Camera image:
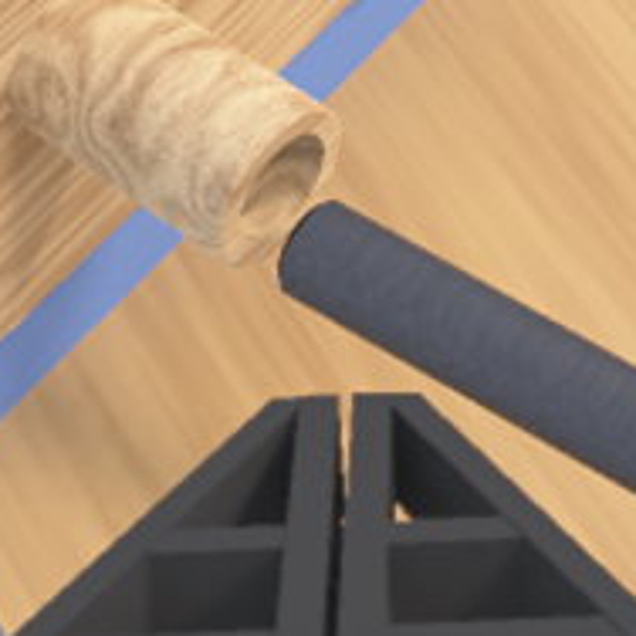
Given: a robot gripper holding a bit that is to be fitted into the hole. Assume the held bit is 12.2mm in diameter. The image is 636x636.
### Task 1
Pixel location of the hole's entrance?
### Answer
[282, 189]
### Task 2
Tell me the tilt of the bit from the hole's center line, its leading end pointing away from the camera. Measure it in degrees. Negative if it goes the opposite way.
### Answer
-2.1
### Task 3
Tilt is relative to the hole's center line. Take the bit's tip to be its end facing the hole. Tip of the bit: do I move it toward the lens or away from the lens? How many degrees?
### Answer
Away from the lens, 2.1°
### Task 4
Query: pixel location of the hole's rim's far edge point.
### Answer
[304, 204]
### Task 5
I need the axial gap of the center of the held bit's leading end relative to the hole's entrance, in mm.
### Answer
6.7 mm
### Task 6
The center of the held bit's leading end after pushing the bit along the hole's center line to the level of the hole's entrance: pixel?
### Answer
[257, 212]
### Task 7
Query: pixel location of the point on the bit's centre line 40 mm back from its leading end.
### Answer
[604, 412]
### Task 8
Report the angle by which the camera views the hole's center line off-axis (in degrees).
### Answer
64.9°
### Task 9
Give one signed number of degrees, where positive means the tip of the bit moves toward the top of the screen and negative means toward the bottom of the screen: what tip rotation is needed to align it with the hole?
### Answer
4.0
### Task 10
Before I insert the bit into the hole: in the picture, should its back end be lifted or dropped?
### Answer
Dropped
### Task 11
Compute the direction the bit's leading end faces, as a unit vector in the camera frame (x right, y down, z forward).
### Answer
[-0.84, -0.45, 0.30]
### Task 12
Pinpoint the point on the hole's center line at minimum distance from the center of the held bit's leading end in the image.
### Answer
[327, 219]
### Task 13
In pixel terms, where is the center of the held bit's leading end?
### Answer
[302, 242]
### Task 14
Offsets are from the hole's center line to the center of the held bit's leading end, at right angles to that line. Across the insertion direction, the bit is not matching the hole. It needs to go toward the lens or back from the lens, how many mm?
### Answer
Back from the lens, 2.0 mm.
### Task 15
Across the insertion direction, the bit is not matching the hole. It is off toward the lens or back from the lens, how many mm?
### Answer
Toward the lens, 2.0 mm.
